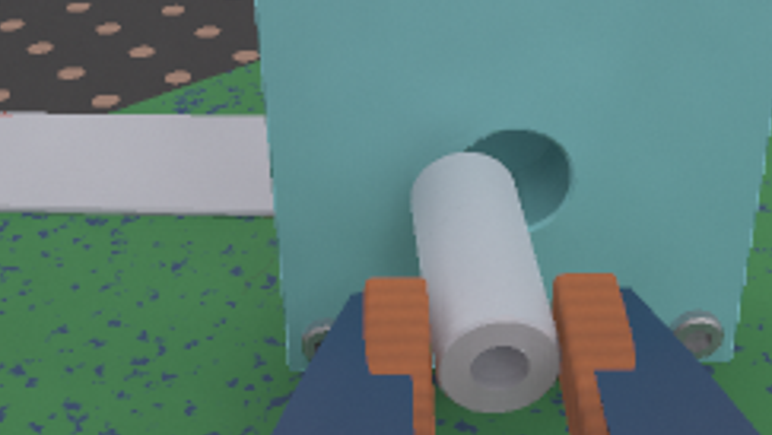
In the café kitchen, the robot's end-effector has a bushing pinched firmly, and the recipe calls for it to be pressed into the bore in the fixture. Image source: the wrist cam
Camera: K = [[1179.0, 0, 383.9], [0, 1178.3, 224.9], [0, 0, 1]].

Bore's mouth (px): [513, 183]
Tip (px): [463, 197]
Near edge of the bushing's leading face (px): [456, 153]
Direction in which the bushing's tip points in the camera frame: [-0.06, -0.57, 0.82]
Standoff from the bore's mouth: 2.7 mm
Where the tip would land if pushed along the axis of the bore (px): [462, 185]
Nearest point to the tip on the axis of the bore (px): [515, 195]
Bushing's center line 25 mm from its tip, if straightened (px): [477, 331]
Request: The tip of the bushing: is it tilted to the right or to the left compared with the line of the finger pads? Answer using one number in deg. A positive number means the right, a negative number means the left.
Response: -4
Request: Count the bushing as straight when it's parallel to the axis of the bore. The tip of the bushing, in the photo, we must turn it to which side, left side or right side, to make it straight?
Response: right
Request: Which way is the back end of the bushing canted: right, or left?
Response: It's canted right.
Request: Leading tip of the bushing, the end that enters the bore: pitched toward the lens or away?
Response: Toward the lens
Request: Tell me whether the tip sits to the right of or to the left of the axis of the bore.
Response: Left
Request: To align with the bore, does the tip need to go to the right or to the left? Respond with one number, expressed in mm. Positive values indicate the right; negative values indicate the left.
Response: 6.0
